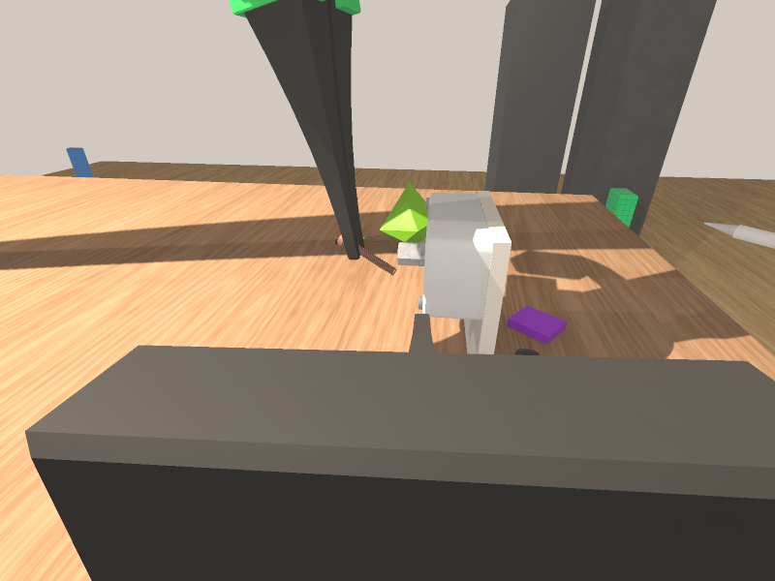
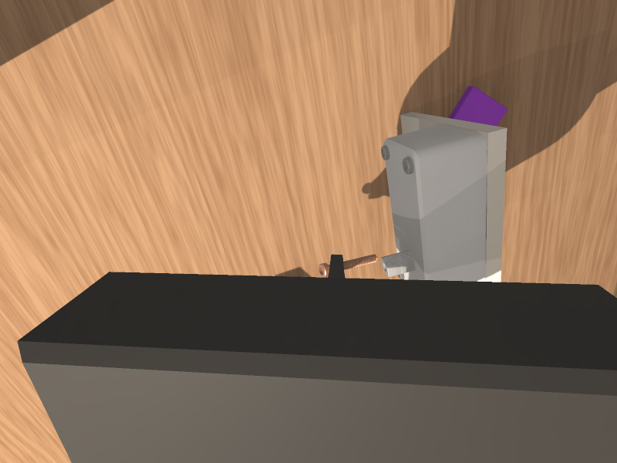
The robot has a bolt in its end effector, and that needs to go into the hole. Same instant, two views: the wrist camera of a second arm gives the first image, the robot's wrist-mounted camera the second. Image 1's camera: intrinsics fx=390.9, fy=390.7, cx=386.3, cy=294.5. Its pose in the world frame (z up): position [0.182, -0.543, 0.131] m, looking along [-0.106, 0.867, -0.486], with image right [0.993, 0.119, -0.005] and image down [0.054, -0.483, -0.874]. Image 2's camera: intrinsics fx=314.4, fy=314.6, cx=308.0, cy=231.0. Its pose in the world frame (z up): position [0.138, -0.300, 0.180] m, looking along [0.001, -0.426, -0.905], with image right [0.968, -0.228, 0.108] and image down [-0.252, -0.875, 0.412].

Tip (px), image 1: (394, 272)
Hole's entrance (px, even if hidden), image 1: (398, 253)
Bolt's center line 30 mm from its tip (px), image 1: (341, 238)
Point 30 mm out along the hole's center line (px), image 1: (332, 250)
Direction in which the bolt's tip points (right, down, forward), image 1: [0.83, 0.54, -0.14]
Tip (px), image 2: (375, 258)
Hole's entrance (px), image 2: (384, 267)
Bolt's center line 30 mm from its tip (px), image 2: (322, 270)
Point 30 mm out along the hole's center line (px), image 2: (320, 283)
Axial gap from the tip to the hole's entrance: 2 mm
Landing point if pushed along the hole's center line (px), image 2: (378, 257)
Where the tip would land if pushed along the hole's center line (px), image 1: (398, 272)
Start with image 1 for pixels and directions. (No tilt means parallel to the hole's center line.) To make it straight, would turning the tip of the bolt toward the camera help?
No
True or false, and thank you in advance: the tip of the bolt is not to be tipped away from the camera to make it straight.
False
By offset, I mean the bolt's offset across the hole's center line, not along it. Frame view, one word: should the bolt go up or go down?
up
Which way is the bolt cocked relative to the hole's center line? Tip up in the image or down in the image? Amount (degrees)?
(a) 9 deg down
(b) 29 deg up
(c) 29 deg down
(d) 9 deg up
c
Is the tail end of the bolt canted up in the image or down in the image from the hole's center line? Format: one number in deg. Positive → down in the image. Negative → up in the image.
-29
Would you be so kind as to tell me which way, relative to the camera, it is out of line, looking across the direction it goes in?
Away from the camera
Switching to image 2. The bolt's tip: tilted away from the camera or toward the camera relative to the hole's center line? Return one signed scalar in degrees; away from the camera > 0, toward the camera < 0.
30
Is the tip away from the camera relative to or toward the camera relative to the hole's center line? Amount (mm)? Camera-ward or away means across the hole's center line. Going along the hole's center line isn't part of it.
Away, 8 mm
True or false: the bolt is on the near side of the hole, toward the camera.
False
